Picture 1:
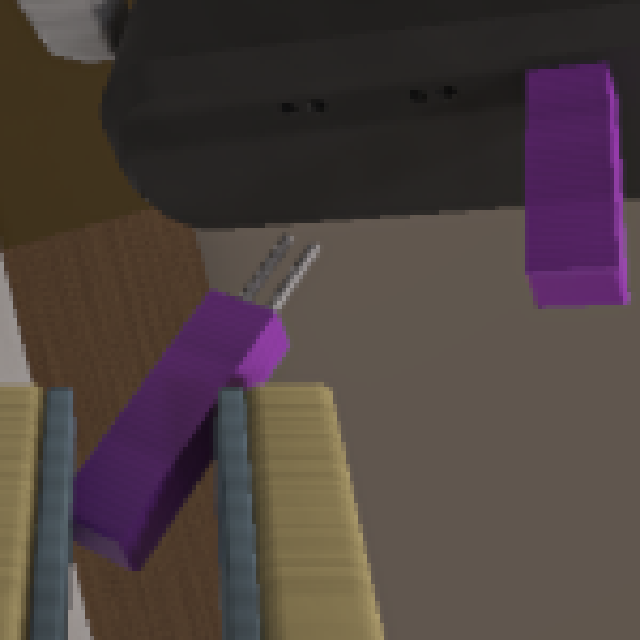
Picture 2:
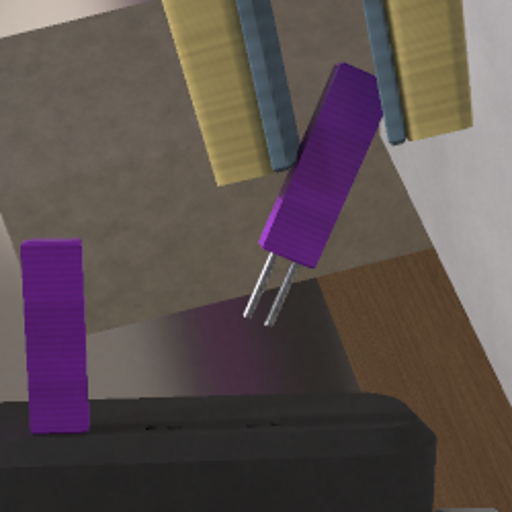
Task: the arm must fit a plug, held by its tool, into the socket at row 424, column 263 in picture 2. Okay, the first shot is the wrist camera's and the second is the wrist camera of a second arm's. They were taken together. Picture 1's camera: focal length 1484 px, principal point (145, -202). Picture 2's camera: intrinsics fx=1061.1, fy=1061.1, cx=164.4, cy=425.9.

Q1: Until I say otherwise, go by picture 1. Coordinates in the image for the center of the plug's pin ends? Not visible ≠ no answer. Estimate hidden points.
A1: (301, 242)

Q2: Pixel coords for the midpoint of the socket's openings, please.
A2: (302, 108)

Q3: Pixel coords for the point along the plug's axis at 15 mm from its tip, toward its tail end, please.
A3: (196, 393)

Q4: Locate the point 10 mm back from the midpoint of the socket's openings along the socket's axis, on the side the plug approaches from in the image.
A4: (286, 200)

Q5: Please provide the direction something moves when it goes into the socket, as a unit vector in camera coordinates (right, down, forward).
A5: [0.21, -0.54, 0.82]

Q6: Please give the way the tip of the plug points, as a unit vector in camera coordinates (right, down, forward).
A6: [0.57, -0.53, 0.63]

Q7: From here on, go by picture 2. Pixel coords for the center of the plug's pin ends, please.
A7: (257, 321)

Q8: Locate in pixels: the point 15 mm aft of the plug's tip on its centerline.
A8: (314, 189)

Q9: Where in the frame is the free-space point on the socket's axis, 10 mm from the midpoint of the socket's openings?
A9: (263, 332)

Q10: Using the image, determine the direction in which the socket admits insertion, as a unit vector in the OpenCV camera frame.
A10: [0.02, 0.96, 0.27]

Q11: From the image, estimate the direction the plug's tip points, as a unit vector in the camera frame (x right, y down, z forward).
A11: [-0.37, 0.89, 0.27]

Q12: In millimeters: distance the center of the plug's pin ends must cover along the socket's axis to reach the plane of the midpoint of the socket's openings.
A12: 10.5 mm

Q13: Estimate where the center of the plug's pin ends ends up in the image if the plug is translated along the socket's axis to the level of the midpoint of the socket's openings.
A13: (257, 414)

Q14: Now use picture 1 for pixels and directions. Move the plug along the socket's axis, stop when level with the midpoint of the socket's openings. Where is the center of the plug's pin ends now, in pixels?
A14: (317, 144)

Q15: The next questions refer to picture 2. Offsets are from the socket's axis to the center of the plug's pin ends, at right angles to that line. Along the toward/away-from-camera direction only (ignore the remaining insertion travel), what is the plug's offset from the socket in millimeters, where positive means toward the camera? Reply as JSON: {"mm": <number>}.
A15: {"mm": -4.1}

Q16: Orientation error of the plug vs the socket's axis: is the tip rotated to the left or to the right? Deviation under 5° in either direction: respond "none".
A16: Left

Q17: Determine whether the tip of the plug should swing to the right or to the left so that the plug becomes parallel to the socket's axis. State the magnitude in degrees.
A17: 23° right

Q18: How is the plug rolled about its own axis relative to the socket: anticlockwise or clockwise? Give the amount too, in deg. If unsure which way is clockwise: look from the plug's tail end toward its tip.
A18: Can't tell exactly from this view: probably between 25° clockwise and 4° anticlockwise. A closer look or another angle would help.

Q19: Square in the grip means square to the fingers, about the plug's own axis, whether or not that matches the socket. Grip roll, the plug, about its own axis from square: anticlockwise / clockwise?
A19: Anticlockwise
